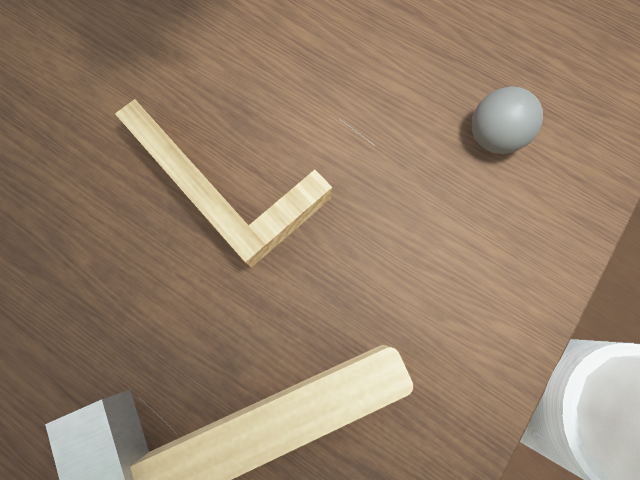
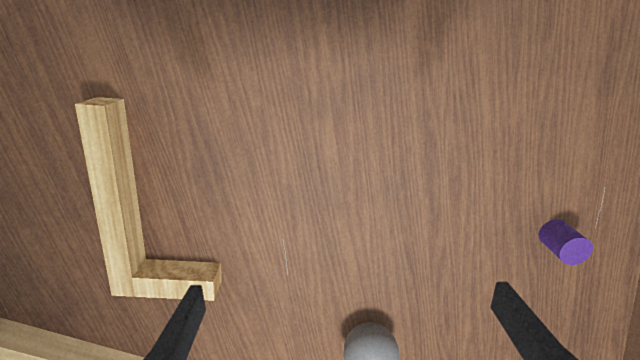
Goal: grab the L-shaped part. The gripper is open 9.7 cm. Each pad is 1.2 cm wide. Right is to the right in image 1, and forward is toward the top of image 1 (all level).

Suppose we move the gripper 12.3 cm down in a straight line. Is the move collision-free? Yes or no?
Yes
